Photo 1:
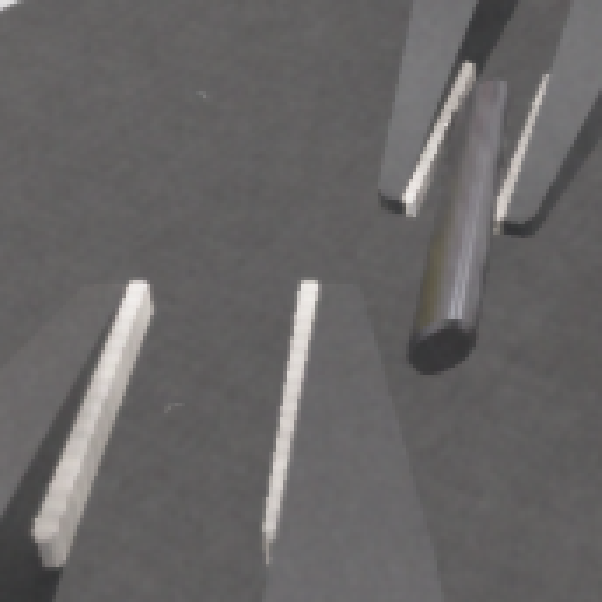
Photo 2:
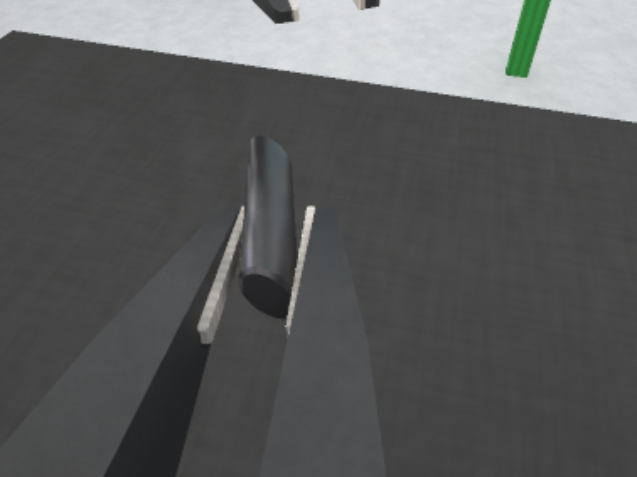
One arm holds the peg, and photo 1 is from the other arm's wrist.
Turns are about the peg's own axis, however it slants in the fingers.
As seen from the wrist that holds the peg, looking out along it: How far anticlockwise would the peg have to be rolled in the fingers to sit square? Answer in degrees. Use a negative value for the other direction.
-29

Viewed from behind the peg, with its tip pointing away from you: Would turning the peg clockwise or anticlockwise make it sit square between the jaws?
Clockwise

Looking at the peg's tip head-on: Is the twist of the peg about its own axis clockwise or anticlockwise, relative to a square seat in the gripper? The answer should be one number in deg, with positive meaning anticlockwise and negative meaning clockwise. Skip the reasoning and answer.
-29

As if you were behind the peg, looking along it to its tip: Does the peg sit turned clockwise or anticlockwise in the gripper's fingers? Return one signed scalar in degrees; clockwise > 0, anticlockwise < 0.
-29
